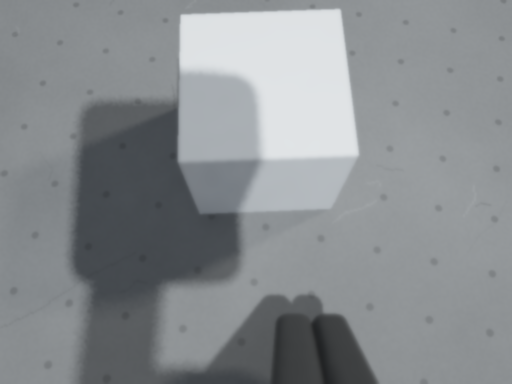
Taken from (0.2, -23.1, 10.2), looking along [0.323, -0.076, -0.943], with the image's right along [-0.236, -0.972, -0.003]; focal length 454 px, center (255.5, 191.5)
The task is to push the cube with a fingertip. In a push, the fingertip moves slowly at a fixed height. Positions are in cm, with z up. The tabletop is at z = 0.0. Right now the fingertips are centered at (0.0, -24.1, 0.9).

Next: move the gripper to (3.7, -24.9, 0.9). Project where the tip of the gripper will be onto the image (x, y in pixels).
(296, 168)

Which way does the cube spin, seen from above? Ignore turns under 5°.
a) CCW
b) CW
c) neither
a

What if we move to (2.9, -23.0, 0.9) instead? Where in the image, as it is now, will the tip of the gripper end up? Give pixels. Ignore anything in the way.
(220, 219)

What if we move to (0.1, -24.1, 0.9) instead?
(308, 344)
